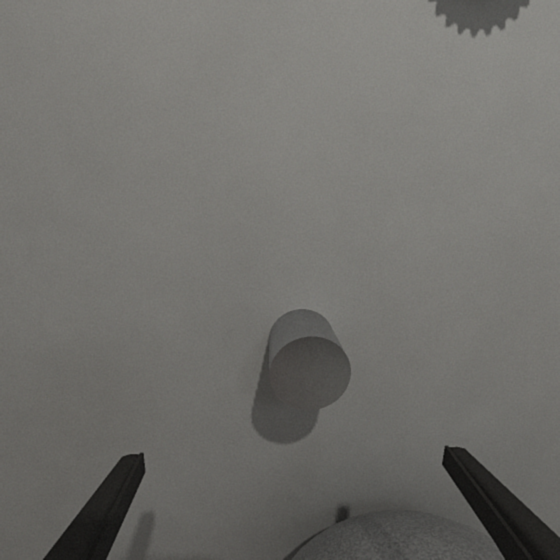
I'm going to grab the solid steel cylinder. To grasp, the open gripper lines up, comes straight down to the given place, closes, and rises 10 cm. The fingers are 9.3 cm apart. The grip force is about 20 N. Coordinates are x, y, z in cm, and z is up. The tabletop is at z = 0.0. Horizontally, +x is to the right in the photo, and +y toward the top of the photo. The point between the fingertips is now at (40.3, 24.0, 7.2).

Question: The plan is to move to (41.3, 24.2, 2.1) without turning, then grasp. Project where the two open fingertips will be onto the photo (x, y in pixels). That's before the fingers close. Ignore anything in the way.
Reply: (206, 369) and (403, 367)

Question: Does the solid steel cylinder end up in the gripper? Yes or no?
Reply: Yes
